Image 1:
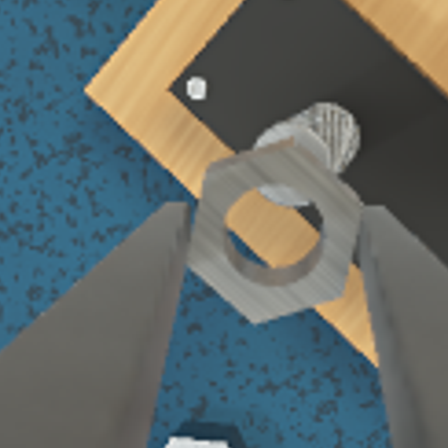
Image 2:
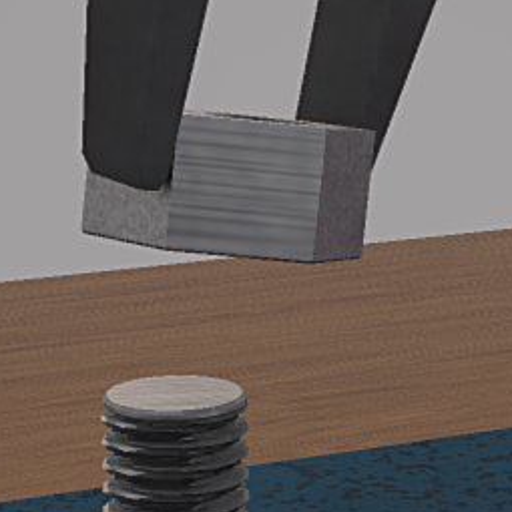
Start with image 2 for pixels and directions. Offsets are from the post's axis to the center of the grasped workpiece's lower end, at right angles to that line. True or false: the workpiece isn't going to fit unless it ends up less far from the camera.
False

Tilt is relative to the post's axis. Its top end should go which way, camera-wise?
Toward the camera.

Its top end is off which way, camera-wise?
Away from the camera.

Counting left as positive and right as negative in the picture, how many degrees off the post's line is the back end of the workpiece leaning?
-7°

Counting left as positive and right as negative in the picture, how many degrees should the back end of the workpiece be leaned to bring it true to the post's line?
7°

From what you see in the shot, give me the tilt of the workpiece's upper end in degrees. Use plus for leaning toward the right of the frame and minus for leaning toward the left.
7°

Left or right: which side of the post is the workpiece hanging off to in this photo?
right

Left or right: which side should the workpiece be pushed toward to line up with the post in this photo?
left

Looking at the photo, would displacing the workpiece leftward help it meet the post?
Yes
